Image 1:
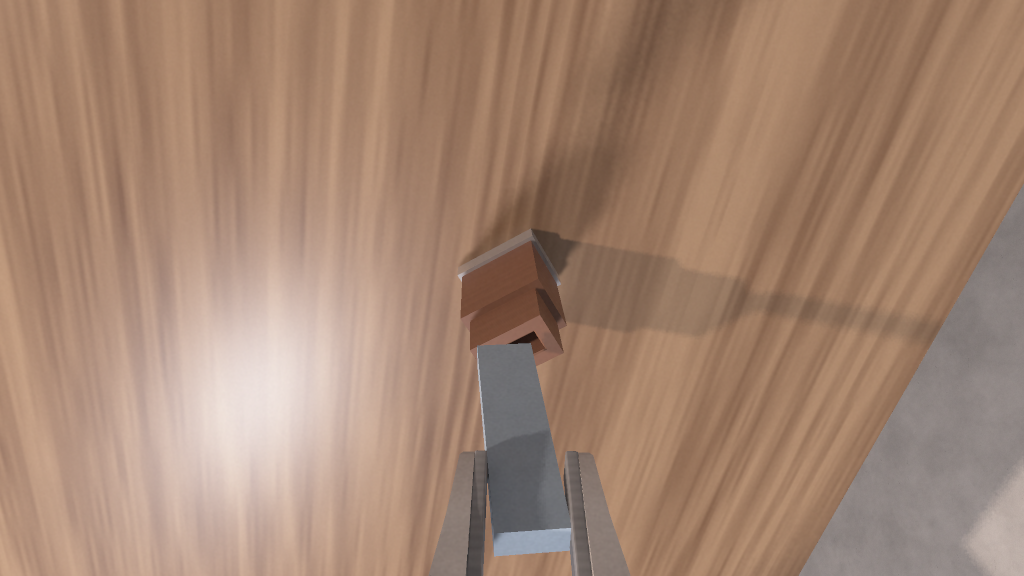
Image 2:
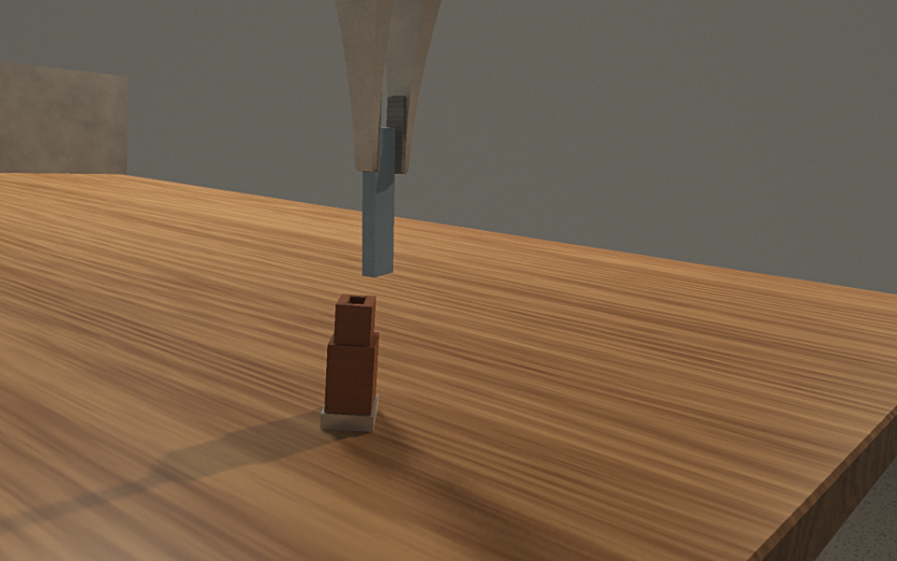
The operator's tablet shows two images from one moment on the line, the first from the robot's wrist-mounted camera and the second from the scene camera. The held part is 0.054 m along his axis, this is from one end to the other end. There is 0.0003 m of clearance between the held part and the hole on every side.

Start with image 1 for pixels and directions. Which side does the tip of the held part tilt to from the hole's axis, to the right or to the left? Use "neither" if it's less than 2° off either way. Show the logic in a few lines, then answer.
Tip at (503, 354)
50 mm back along its center line: (529, 523)
If it were straight, that would be at (515, 519)
The difference has a component of 14.2 px to the right
At about 5.88 px/mm, that's 14.2 / 5.88 = 2.4 mm
Its rear end leans asin(2.4 / 50) = 3° that way, so its tip points to the left
So: Left
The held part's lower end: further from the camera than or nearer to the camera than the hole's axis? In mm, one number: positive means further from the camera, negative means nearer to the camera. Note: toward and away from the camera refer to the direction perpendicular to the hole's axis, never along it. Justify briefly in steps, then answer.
Image 1: tip at (503, 354), hole at (517, 351)
Image 2: tip at (377, 274), hole at (356, 300)
Let g be the gap along the axis, d the offset away from image 1's camera, and s the offset to the right in image 1
s ≈ -3.3 mm
In image 1 it looks 0.2 mm out along the axis: 0.56 g + 0.83 d + 0.02 s = 0.2
In image 2 it looks 10.1 mm out along the axis: 0.98 g + 0.1 d - 0.17 s = 10.1
Solving: g = 10.4 mm, d = -6.7 mm
So: -6.7
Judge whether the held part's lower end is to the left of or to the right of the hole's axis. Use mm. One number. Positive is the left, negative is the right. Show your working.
Tip at (503, 354), hole at (517, 351)
Gap along the axis ≈ 10.4 mm
Pushed straight in, it lands at (502, 331)
Its miss has a component of 12.9 px to the left
Scale that way ≈ 3.9 px/mm
Offset = 12.9 / 3.9 = 3.3 mm
So: 3.3
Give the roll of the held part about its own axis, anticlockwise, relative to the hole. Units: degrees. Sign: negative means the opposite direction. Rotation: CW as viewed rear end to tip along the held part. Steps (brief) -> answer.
Across its tip, its midline runs from (477, 355) to (530, 352)
Matched to the hole, that would run from (480, 365) to (527, 341)
So it's rolled about 30° clockwise
So: -30
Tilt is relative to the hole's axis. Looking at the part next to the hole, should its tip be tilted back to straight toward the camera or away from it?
Its tip should be tilted back away from the camera.
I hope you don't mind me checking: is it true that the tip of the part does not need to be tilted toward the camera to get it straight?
Yes
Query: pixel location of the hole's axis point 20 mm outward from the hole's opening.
(521, 399)
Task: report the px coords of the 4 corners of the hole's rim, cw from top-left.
(488, 354), (534, 331), (545, 349), (500, 370)
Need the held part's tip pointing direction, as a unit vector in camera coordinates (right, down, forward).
[-0.10, -0.49, 0.87]
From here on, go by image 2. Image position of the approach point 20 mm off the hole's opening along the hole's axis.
(359, 247)
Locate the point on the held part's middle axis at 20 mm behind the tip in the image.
(378, 221)
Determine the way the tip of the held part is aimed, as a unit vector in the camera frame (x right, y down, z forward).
[-0.03, 0.98, 0.20]
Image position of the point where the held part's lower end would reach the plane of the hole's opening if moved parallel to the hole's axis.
(376, 301)
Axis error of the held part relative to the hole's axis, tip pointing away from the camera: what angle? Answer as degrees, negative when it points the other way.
2
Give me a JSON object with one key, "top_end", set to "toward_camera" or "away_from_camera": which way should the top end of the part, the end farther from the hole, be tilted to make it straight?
{"top_end": "away_from_camera"}
